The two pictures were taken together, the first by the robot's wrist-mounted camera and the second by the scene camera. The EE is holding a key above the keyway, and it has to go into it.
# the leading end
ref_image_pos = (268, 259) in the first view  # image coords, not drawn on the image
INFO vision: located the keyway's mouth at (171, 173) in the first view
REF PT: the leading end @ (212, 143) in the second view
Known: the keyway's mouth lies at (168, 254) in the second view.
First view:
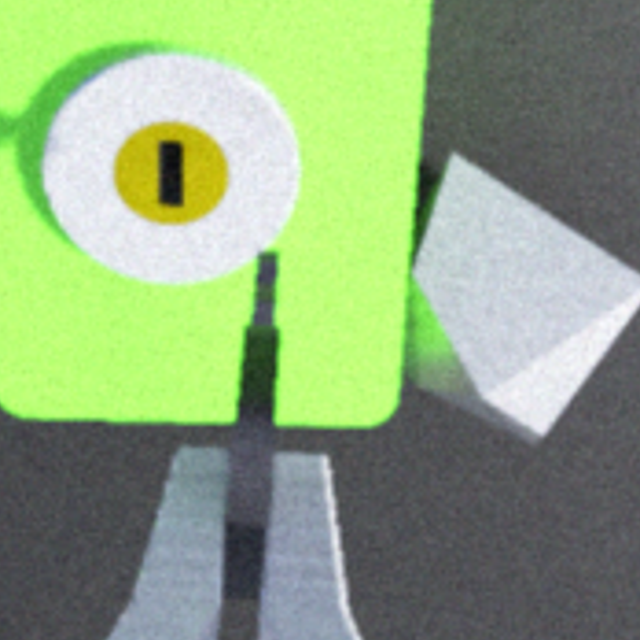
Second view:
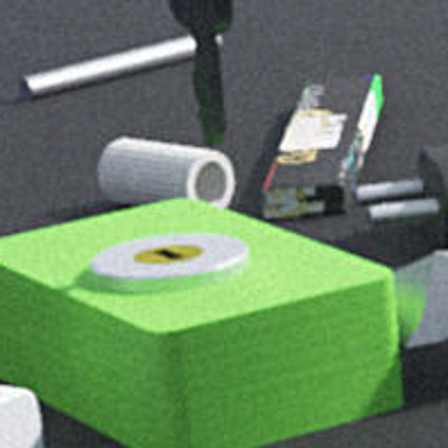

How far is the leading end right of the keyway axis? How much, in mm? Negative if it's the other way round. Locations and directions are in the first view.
12.0

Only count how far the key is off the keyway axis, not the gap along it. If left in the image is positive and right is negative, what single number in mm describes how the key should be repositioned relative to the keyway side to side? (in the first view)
+12.0 mm

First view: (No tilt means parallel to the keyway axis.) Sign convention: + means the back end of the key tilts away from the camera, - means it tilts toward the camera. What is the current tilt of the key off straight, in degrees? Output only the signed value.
+3.9

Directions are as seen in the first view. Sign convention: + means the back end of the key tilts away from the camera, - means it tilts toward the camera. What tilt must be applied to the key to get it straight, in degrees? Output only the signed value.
-3.9

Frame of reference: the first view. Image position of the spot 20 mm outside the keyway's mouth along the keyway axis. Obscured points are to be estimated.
(157, 257)

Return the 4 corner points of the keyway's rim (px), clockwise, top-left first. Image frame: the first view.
(159, 140), (184, 141), (183, 206), (157, 205)

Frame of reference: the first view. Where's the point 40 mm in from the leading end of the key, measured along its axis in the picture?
(247, 512)

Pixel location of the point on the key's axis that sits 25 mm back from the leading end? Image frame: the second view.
(200, 16)

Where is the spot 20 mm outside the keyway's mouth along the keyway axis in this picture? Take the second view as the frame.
(157, 153)

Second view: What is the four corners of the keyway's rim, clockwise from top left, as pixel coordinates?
(151, 252), (165, 248), (186, 257), (172, 260)

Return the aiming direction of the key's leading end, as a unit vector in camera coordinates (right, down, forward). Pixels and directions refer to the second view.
[0.07, 0.91, 0.42]

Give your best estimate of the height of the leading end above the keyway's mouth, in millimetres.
19.6 mm

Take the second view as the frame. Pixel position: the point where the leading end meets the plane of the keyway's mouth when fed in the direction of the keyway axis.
(223, 241)

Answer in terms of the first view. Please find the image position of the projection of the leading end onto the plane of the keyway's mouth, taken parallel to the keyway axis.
(271, 177)
